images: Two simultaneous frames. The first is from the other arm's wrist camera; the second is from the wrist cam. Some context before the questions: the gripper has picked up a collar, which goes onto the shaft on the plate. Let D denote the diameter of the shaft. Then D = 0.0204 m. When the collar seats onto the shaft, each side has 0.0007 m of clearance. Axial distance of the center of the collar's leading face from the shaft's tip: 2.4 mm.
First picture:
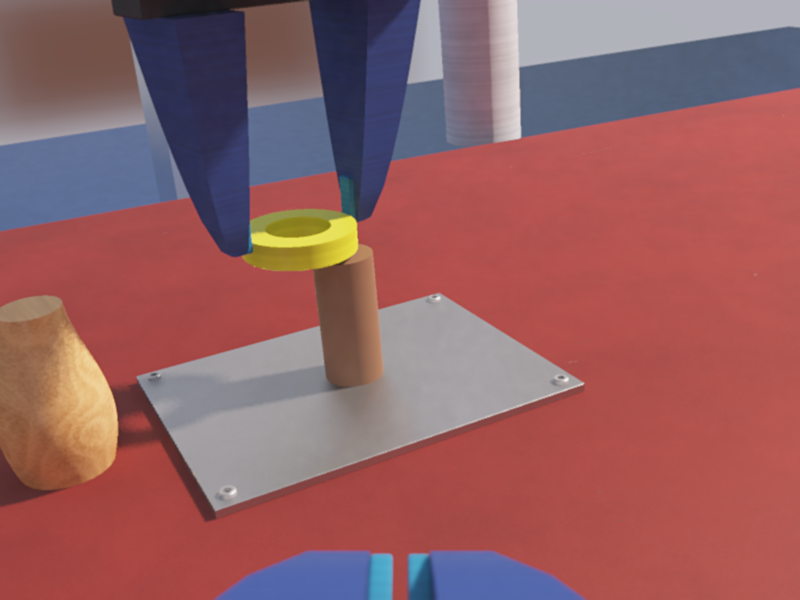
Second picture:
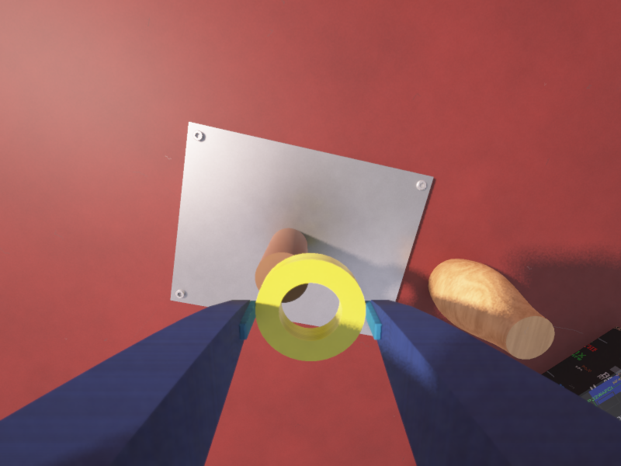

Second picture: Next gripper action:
Move the collar 11.2 mm left and 7.8 mm toward the camera. Then guide it straight on.
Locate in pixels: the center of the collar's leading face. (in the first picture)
(300, 250)
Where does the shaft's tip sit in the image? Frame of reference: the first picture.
(342, 254)
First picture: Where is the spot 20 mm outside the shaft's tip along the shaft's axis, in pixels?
(335, 195)
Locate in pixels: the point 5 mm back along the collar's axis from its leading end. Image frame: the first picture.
(298, 236)
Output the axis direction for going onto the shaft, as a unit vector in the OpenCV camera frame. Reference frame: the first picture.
[0.08, 0.91, 0.40]
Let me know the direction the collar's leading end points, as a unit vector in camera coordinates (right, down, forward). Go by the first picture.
[0.04, 0.91, 0.40]
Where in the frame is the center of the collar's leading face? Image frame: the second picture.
(310, 301)
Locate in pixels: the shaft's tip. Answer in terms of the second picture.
(282, 278)
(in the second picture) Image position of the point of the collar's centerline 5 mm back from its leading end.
(310, 308)
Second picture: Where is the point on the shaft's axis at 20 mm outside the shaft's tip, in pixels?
(276, 304)
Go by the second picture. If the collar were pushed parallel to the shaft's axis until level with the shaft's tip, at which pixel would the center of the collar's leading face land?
(310, 298)
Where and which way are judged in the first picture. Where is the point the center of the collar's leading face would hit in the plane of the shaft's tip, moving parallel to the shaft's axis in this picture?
(301, 257)
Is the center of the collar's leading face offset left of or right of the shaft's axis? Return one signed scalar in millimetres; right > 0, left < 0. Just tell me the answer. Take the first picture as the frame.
-13.6
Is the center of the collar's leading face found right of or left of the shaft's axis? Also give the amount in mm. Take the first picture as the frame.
13.6 mm left
